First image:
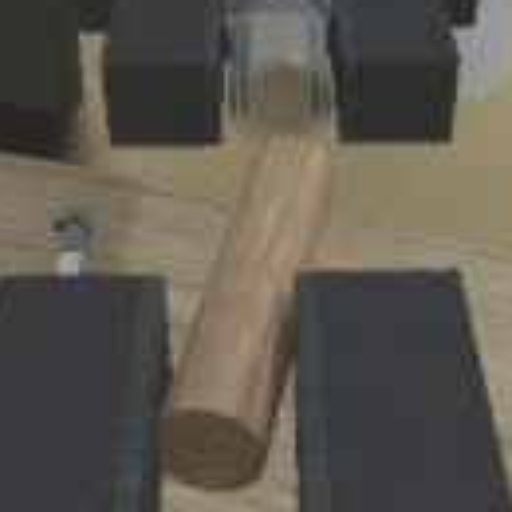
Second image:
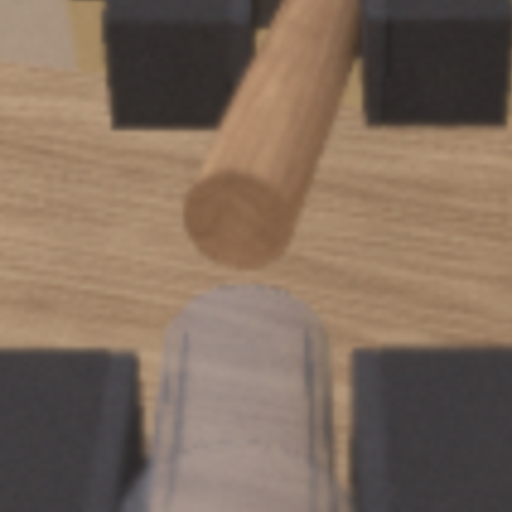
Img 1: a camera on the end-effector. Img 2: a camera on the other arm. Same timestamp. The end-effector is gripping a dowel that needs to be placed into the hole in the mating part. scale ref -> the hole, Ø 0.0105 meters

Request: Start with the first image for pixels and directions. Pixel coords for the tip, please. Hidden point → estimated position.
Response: (293, 175)

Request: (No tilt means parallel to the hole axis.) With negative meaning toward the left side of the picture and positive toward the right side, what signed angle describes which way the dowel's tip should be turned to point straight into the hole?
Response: -10.7°

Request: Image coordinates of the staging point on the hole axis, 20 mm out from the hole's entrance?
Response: (282, 187)

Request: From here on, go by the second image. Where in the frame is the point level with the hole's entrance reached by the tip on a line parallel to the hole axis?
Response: (231, 343)

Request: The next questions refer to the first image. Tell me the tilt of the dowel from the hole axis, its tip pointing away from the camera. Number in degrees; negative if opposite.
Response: -0.1

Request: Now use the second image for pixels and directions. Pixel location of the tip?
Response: (237, 221)

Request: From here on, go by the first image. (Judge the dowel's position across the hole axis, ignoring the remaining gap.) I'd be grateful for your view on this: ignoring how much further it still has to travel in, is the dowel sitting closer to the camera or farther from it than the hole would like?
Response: closer

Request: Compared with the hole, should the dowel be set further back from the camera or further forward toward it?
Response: Further back

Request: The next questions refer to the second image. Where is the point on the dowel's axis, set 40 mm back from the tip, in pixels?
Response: (314, 41)

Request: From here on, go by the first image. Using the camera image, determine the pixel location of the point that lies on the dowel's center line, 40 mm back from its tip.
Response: (221, 409)

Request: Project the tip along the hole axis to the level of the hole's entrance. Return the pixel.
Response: (290, 98)

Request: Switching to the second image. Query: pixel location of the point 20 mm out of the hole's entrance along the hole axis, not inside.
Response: (252, 223)

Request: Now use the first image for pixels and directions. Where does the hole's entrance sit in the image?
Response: (280, 104)

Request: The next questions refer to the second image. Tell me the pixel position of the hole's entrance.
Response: (247, 352)
